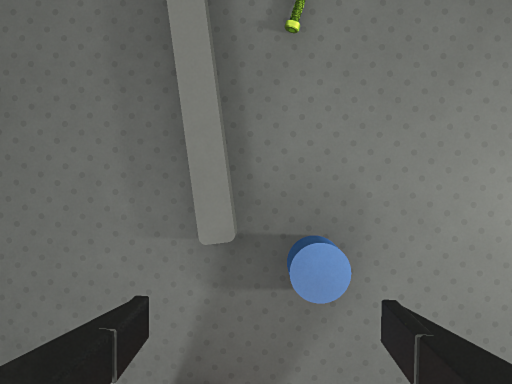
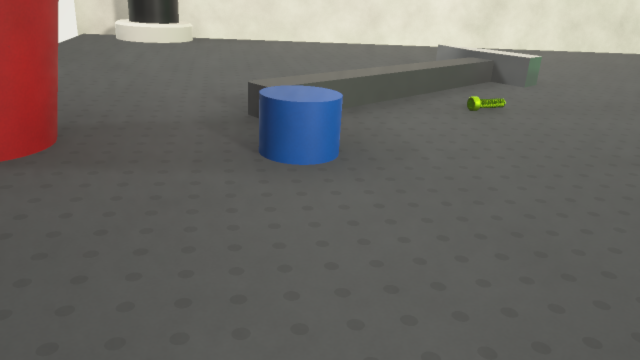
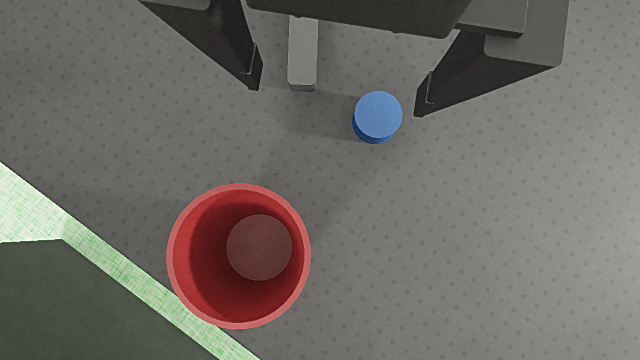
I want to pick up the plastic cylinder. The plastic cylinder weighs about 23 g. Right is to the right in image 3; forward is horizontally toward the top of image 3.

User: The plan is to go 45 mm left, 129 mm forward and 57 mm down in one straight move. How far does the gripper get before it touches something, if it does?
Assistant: All the way
